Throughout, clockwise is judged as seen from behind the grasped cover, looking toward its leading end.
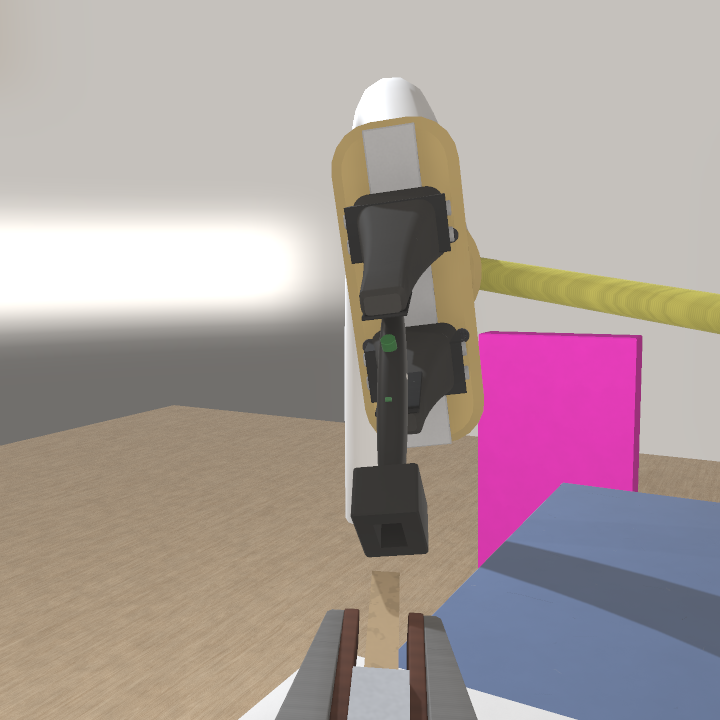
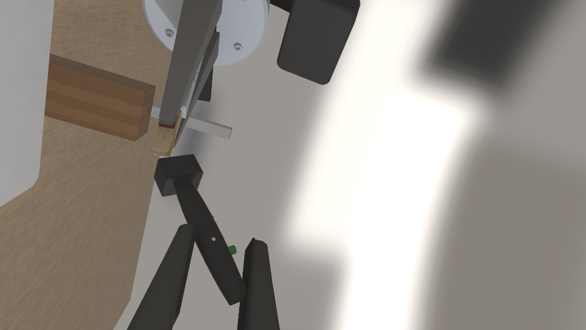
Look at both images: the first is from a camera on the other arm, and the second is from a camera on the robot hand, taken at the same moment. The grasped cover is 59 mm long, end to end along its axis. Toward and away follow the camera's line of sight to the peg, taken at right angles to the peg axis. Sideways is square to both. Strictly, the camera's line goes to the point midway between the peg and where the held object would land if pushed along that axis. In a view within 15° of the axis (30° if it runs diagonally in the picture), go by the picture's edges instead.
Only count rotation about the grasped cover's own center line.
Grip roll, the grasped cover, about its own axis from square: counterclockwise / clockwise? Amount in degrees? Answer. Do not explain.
0 degrees
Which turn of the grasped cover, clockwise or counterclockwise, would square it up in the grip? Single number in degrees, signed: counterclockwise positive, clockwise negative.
0
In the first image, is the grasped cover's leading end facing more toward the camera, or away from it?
toward
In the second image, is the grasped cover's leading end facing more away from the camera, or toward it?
away
